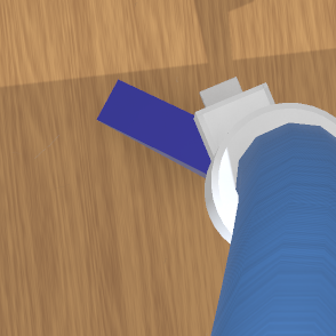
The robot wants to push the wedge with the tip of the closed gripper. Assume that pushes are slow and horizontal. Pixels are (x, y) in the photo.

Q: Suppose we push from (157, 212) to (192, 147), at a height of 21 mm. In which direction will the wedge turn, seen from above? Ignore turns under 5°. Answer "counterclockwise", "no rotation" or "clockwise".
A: counterclockwise
